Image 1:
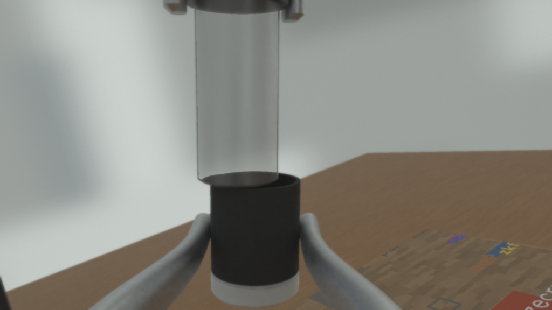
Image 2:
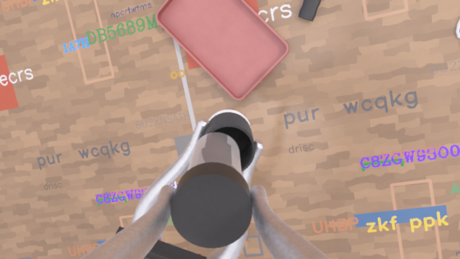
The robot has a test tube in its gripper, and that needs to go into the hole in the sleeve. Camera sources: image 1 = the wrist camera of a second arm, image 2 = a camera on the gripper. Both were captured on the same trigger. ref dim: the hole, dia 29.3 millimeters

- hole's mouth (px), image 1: (255, 179)
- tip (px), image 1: (237, 179)
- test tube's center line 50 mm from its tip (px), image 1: (237, 31)
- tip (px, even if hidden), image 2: (216, 154)
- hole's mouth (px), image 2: (228, 150)
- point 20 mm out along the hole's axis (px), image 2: (228, 161)
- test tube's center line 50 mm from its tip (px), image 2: (213, 189)
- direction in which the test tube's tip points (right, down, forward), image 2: [0.00, -0.26, 0.96]
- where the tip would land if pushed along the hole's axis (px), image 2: (216, 153)
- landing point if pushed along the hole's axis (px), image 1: (237, 182)
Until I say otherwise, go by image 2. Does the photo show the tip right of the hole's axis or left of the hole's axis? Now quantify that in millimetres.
left, 7.2 mm
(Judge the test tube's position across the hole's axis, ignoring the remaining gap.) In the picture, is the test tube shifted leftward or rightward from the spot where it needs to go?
It's shifted leftward.
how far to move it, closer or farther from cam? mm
closer, 2.5 mm
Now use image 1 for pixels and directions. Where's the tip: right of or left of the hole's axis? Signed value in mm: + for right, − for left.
-6.2
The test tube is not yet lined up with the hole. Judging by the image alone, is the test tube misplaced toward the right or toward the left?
Toward the left
